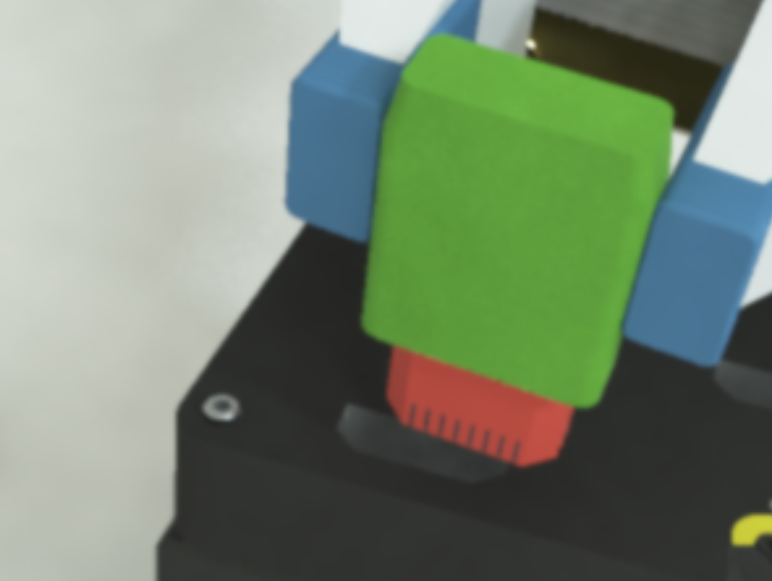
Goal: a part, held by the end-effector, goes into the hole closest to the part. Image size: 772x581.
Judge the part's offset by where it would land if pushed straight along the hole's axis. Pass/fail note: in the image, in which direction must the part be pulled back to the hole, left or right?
Left
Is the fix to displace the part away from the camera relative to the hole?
Yes
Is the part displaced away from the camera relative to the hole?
No
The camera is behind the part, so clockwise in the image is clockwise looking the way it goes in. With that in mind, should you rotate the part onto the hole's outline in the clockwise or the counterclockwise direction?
Rotate it in the counterclockwise direction.
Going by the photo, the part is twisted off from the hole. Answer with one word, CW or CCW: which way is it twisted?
CW
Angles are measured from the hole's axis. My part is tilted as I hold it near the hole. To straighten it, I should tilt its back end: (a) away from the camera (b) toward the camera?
a
